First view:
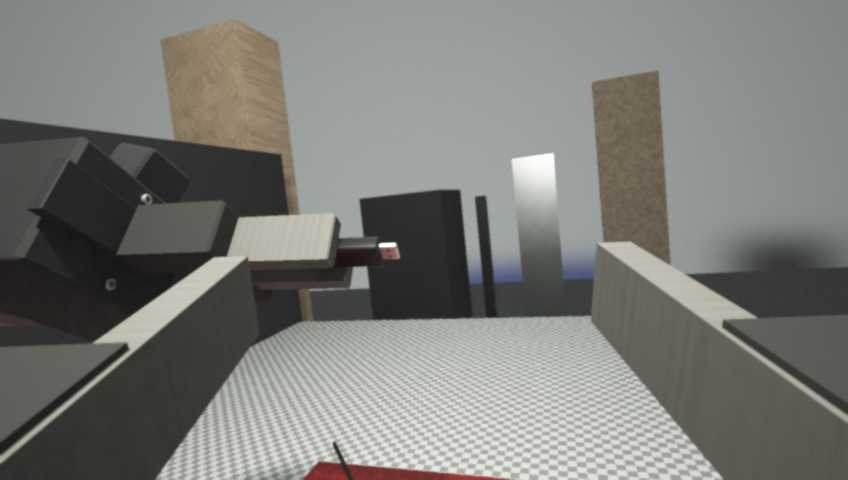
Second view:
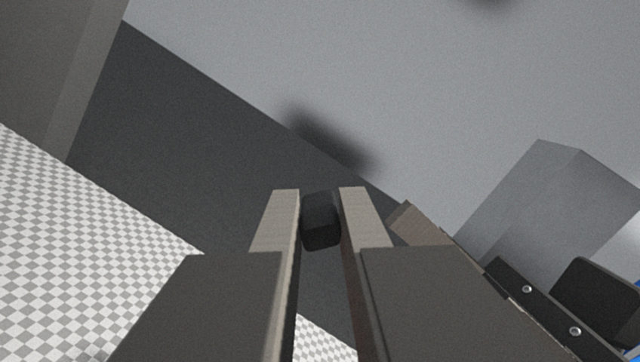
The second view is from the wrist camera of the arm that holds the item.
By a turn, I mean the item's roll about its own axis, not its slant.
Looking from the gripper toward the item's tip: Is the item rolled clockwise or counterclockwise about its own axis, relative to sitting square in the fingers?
Counterclockwise
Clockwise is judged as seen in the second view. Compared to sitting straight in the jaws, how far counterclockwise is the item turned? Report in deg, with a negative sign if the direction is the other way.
13
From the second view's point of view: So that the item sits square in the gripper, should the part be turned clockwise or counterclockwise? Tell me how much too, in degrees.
13° clockwise
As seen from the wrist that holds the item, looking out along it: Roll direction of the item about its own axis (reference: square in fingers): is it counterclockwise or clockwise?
Counterclockwise
